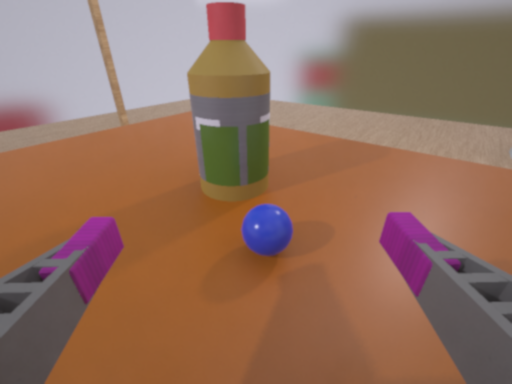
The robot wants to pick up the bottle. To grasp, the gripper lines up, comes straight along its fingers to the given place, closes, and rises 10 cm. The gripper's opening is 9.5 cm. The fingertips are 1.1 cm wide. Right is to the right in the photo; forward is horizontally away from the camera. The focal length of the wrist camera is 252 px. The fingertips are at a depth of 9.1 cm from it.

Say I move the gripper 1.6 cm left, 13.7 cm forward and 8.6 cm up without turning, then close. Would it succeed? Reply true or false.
false

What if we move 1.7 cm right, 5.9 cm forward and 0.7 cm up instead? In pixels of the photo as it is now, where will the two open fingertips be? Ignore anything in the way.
(197, 154) and (368, 152)

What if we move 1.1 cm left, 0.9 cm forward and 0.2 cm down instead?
(103, 222) and (343, 218)

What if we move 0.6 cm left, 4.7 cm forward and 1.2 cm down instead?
(155, 195) and (328, 192)

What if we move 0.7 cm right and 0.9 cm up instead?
(134, 210) and (410, 205)

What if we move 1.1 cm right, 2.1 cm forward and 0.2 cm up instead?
(166, 197) and (386, 193)

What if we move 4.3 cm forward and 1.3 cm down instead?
(164, 202) and (341, 199)
